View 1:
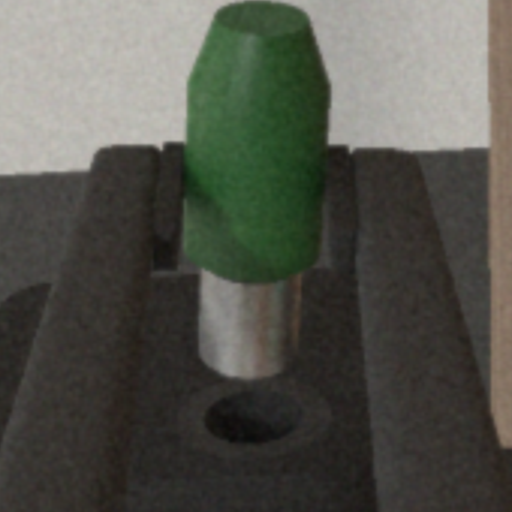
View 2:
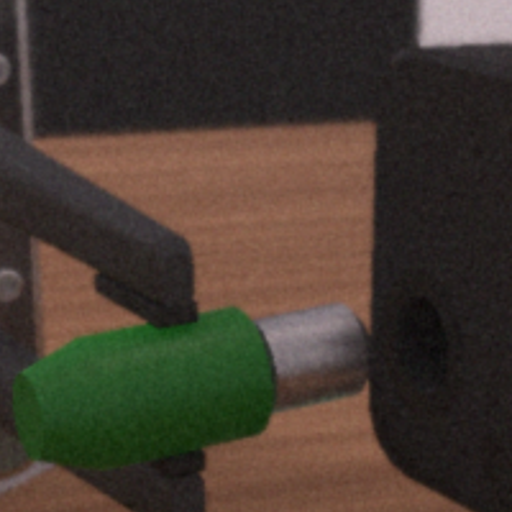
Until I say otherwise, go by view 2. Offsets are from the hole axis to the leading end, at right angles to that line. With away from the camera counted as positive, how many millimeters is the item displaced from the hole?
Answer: 1.3 mm
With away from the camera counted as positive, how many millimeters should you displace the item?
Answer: -1.3 mm
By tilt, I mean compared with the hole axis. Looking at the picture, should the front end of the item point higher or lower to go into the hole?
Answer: lower
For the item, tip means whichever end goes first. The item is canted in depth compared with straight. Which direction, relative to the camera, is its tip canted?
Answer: Toward the camera
